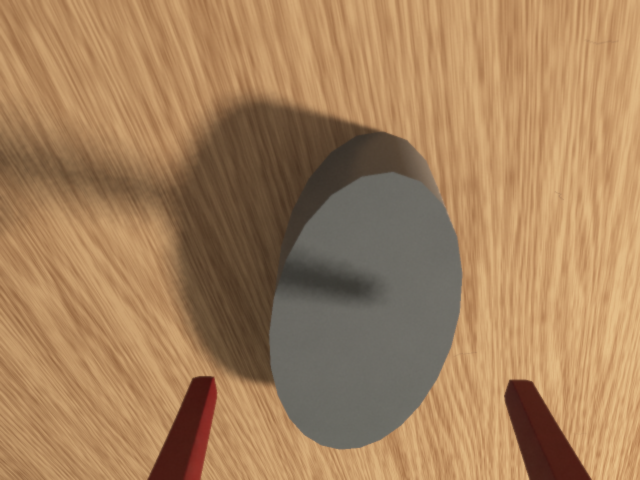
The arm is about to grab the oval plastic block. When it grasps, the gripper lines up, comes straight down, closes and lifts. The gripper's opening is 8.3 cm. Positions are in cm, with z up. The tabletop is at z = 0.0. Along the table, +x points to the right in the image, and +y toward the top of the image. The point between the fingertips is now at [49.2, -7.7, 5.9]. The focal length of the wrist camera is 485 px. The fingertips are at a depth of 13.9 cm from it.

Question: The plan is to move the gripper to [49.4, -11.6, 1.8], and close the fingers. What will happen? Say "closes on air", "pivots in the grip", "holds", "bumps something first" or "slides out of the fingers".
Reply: holds

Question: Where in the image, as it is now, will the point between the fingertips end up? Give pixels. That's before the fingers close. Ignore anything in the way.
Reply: [354, 367]

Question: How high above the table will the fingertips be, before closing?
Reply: 1.8 cm
